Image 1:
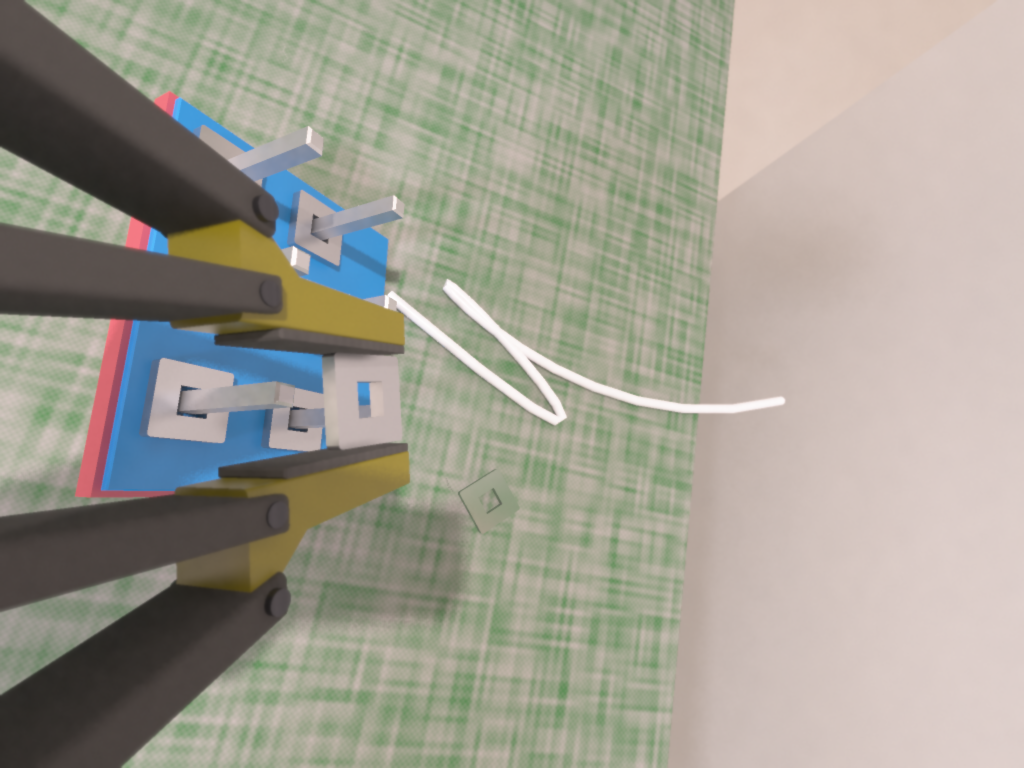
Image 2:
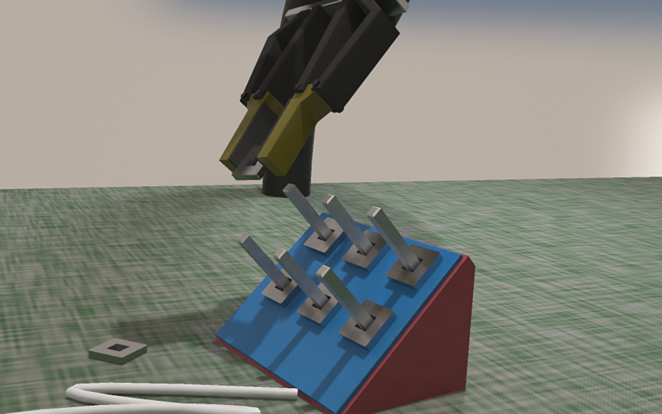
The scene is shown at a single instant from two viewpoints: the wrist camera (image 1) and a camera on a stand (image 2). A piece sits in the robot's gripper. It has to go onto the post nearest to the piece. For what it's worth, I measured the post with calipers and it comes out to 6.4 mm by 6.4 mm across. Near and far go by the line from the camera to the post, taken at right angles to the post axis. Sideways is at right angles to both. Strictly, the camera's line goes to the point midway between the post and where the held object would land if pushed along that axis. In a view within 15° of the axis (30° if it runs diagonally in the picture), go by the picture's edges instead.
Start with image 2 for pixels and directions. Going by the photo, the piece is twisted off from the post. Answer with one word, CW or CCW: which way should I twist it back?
CW

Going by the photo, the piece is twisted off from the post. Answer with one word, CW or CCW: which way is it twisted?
CCW

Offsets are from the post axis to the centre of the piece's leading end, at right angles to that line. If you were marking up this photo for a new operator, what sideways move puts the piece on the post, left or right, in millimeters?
Right, 5.2 mm

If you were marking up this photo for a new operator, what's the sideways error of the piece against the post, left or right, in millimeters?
Left, 5.2 mm

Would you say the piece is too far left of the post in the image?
Yes
